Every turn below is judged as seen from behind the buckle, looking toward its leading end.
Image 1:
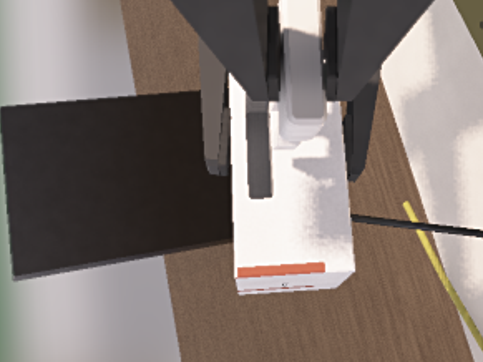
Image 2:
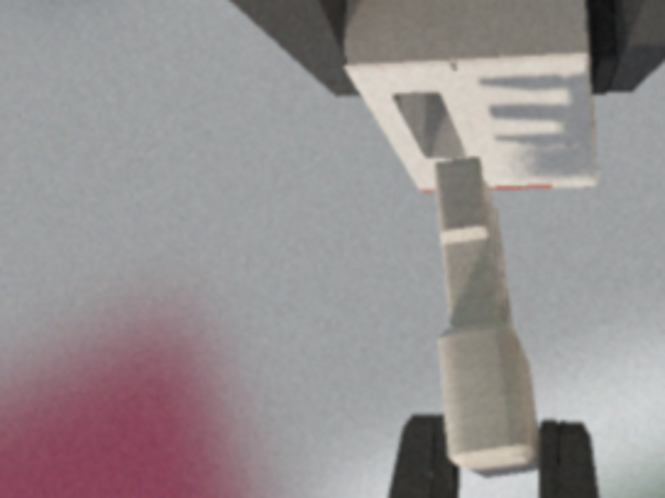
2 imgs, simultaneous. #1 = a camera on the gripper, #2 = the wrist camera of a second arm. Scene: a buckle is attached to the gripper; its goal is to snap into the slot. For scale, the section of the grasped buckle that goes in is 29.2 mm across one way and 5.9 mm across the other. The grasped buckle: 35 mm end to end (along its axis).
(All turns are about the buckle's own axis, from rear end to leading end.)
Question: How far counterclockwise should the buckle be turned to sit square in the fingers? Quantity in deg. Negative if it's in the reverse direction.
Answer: -3
